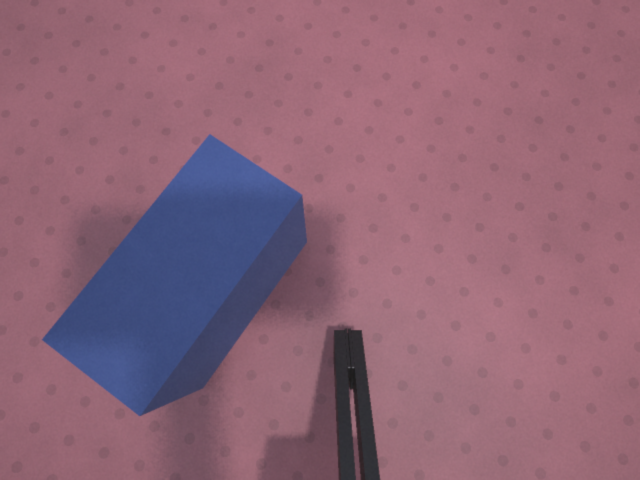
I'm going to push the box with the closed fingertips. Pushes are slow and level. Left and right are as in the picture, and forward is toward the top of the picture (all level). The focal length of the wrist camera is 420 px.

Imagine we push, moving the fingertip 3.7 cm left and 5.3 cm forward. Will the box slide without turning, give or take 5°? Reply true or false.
false

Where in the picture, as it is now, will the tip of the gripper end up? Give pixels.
(241, 187)

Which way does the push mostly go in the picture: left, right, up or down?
up

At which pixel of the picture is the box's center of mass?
(206, 279)

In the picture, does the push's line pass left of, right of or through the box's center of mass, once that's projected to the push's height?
Right of it

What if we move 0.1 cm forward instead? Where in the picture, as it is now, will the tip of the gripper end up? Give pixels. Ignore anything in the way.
(347, 337)
